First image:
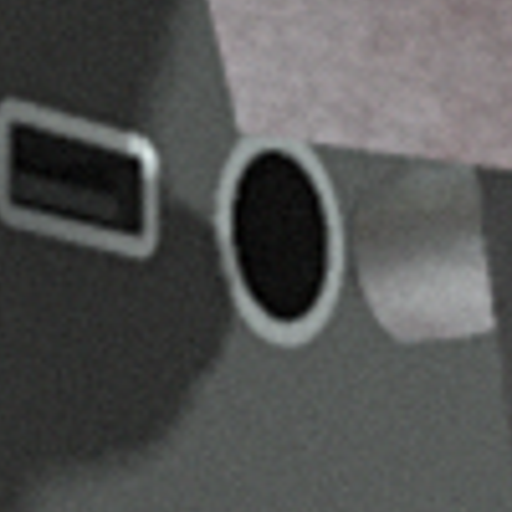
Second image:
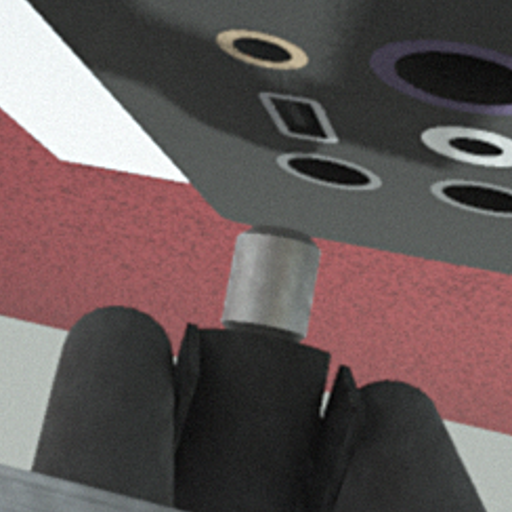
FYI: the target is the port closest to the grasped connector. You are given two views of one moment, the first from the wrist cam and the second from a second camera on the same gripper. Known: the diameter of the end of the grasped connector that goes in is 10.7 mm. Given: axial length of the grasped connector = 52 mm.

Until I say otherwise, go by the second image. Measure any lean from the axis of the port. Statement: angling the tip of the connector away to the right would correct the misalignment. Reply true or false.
true
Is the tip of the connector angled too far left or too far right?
Too far left
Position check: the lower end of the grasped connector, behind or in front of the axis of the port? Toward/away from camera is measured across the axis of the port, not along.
in front
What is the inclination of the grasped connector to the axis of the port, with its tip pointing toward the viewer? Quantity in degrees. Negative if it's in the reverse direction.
1
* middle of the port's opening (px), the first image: (280, 235)
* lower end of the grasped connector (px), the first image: (377, 258)
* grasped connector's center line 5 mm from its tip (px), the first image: (450, 245)
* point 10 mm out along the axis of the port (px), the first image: (417, 219)
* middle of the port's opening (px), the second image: (329, 171)
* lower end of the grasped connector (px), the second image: (281, 232)
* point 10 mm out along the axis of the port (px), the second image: (310, 246)
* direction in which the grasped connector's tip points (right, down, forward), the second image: [0.19, -0.98, 0.11]
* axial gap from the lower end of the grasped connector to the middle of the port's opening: 10 mm
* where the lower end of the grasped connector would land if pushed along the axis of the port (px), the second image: (300, 157)
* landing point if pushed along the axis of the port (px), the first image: (239, 273)
